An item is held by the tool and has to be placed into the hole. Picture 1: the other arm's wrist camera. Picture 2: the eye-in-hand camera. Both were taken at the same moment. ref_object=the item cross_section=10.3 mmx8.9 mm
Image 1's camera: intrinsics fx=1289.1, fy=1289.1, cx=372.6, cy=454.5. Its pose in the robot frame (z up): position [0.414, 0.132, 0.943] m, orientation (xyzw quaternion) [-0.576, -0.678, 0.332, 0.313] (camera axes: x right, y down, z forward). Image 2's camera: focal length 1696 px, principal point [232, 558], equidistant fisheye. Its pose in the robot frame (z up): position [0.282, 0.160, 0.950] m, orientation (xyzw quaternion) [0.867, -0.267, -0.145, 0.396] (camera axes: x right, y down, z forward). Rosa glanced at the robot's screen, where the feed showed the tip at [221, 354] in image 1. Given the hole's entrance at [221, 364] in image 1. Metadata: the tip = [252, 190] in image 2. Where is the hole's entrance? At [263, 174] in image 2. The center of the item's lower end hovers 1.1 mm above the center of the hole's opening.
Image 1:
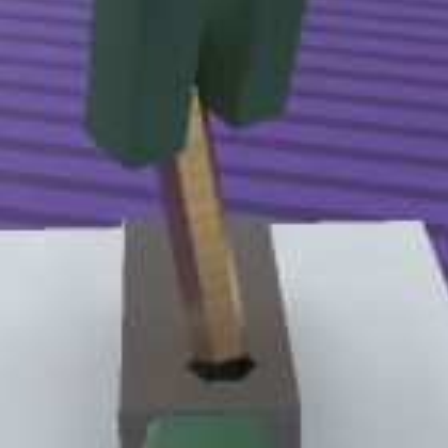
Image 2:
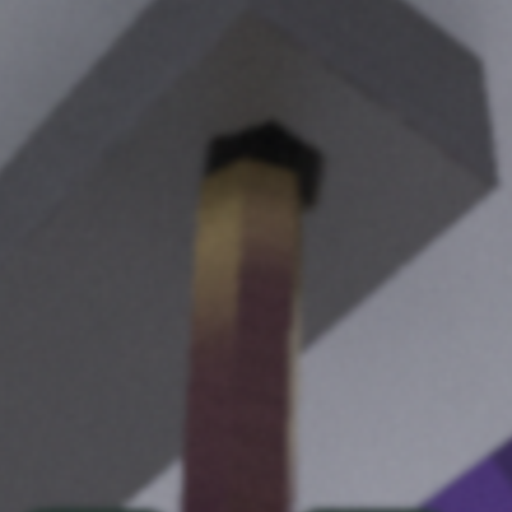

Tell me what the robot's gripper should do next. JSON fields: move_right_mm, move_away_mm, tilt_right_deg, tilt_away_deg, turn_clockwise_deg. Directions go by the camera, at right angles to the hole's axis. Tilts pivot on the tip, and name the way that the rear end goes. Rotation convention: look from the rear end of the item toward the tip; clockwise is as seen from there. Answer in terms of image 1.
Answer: {"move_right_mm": 0.0, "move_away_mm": -1.5, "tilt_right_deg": 8, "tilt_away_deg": -10, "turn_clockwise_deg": 18}
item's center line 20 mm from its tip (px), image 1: [201, 246]
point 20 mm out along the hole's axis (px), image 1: [218, 262]
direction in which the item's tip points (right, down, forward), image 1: [0.11, 0.88, 0.45]
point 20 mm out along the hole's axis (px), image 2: [257, 314]
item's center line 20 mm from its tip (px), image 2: [245, 365]
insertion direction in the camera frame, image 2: [0.04, -0.76, 0.65]
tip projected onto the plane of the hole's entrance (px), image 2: [252, 184]
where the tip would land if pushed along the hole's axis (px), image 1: [221, 359]

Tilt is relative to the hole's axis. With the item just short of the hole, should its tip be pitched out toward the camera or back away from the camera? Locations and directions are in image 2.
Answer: Back away from the camera

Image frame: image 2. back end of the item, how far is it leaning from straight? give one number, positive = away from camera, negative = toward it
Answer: +12°
